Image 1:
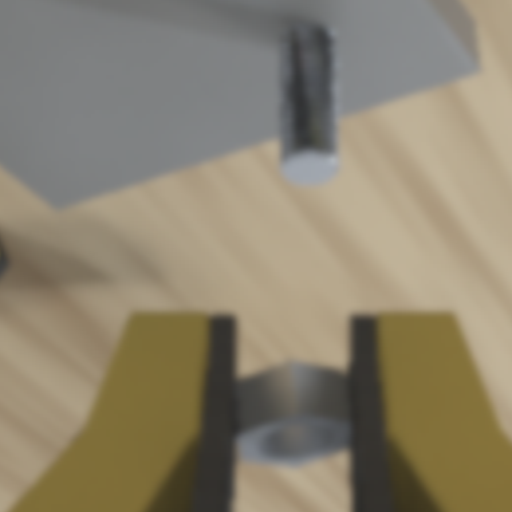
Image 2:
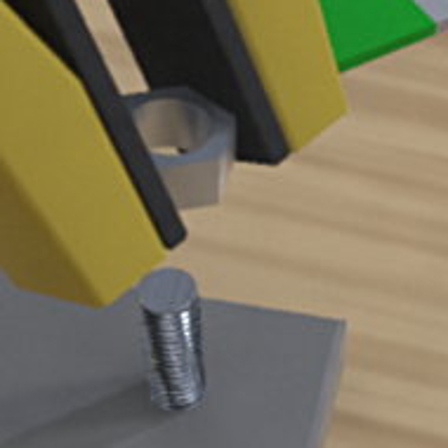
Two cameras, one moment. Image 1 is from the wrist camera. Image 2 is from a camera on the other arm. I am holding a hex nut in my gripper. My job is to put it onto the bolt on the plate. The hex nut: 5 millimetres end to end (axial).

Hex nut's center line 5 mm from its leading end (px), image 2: (170, 127)
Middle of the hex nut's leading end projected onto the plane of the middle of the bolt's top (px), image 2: (184, 323)
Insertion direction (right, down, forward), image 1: [0.00, -0.71, 0.70]
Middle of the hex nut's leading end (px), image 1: (289, 385)
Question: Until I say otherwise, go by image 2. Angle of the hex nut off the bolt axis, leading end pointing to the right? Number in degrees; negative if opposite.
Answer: -5
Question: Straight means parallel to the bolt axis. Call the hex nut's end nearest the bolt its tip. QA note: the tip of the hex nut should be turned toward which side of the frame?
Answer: Right
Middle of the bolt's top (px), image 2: (167, 289)
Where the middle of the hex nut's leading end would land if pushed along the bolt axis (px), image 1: (290, 193)
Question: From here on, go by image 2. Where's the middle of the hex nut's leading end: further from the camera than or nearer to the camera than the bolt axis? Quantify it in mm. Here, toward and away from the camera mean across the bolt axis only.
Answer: Nearer, 4.4 mm
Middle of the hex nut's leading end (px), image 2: (169, 174)
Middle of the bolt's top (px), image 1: (309, 170)
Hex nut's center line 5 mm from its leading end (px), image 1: (296, 441)
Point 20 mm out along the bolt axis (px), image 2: (149, 137)
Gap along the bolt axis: 19.8 mm
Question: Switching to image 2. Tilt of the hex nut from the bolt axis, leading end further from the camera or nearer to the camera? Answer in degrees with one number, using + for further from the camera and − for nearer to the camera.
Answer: -4
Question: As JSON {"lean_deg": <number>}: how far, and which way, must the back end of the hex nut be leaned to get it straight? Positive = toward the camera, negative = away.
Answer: {"lean_deg": 4}
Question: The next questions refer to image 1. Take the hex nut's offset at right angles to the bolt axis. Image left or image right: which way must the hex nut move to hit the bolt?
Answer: Image right
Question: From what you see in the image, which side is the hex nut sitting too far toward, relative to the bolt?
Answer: The left
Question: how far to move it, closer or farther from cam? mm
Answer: closer, 4.2 mm
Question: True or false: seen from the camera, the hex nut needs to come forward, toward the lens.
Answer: True
